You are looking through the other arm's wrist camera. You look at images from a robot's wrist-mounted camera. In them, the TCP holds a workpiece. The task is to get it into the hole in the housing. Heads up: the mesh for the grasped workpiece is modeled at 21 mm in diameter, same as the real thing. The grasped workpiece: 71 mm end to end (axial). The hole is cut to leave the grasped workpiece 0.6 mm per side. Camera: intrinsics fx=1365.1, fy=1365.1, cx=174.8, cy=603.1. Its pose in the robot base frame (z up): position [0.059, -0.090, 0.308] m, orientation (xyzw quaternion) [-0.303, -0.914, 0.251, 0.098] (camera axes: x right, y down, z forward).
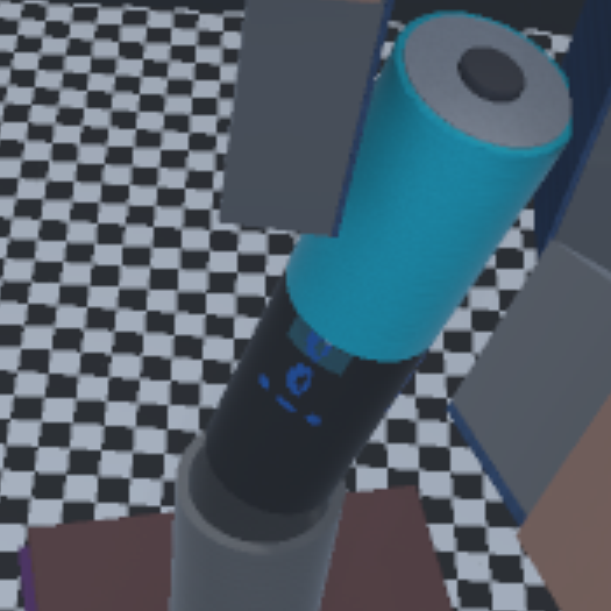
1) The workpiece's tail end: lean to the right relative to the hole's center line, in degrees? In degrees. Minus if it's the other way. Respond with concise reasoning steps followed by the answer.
Lower end at (272, 455)
50 mm back along its center line: (410, 215)
If it were straight, that would be at (310, 192)
The difference has a component of 102.9 px to the right
At about 8.63 px/mm, that's 102.9 / 8.63 = 11.9 mm
Its tail end leans asin(11.9 / 50) = 14° that way, so its lower end points to the left
Answer: 14
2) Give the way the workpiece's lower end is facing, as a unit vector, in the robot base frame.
[0.16, -0.17, -0.97]
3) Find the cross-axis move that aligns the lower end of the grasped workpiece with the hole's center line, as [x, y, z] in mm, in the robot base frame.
[0.9, -0.9, 0.0]
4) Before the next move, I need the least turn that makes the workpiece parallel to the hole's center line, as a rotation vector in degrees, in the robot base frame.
[10, 10, 0]
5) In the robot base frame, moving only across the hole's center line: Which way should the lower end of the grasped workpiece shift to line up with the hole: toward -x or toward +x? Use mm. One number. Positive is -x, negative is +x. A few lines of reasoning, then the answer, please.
Move to the right ≈ -1.2 mm, along [-0.70, 0.71, 0.00]
Move away from the viewer ≈ 0.0 mm, along [-0.71, -0.70, 0.00]
x: -1.2 × -0.7 + 0.0 × -0.71 = 0.8 mm
Answer: -0.8
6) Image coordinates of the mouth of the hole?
(260, 482)
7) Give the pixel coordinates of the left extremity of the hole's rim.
(188, 473)
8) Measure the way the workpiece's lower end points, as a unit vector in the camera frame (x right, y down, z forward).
[-0.26, 0.47, 0.85]
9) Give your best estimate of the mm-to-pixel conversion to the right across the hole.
6.6
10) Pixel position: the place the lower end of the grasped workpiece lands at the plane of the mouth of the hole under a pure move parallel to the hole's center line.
(268, 483)
